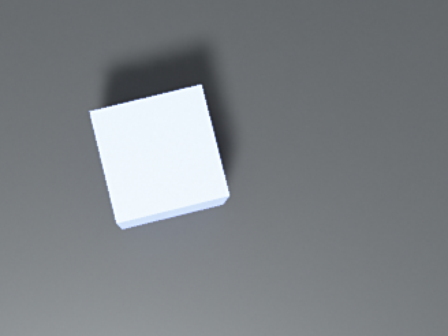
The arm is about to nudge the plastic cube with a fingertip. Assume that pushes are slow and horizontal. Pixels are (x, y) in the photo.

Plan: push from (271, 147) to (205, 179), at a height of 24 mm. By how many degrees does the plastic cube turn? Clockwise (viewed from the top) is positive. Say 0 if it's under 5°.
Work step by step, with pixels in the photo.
In the photo, it goes mostly left.
The center of mass is at (159, 160).
The push's line passes below the center of mass.
Pushing left, below the center of mass, turns it clockwise.
Answer: 23
